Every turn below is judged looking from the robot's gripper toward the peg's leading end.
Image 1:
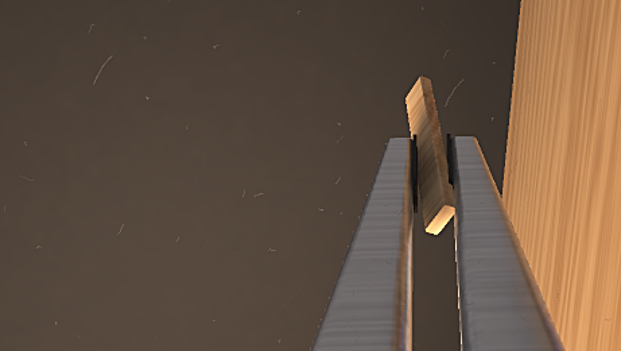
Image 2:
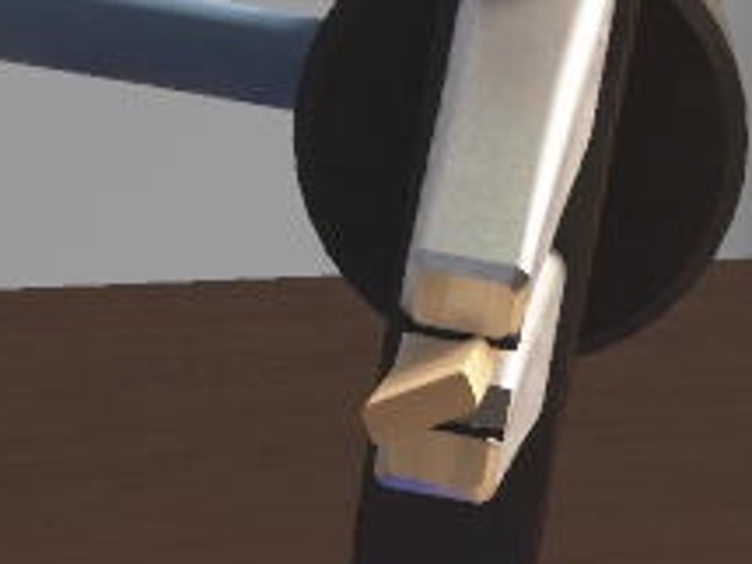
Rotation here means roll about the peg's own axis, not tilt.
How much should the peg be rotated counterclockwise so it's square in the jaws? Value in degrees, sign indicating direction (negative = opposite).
31

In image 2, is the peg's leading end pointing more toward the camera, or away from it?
toward

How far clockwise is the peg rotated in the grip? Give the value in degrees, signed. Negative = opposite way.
31
